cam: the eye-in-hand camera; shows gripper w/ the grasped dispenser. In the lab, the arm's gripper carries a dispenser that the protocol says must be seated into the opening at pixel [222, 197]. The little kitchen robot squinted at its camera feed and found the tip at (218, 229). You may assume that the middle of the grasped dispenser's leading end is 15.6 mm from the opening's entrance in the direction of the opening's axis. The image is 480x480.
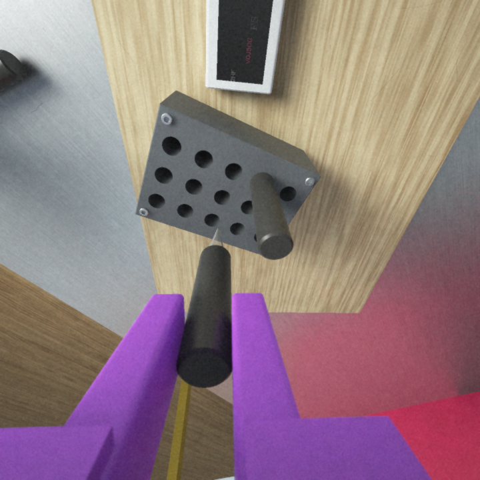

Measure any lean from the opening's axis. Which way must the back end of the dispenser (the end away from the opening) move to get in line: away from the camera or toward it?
Away from the camera
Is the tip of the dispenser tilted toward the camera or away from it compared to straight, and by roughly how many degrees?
Away from the camera, 13°
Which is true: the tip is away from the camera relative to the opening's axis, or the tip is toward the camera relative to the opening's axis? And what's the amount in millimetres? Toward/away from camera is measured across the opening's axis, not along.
away, 15 mm
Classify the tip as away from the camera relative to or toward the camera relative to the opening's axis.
away
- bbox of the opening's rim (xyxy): [213, 190, 230, 204]
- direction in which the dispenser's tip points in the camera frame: [-0.04, -0.41, 0.91]
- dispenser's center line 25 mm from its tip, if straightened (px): (216, 255)
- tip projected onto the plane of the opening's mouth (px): (219, 216)
